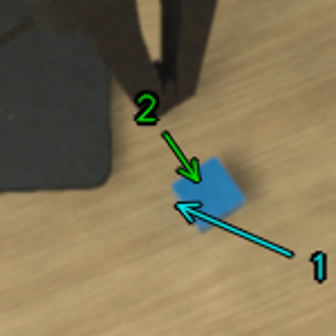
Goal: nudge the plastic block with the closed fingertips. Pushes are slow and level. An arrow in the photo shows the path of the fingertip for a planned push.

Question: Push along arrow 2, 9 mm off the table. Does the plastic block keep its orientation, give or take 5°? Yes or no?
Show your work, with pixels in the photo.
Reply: The push goes from (165, 134) to (197, 180).
In the photo, it goes mostly down.
The center of mass is at (208, 195).
The push's line passes through the center of mass.
Pushing down, through the center of mass, slides it with almost no turn.
Answer: Yes
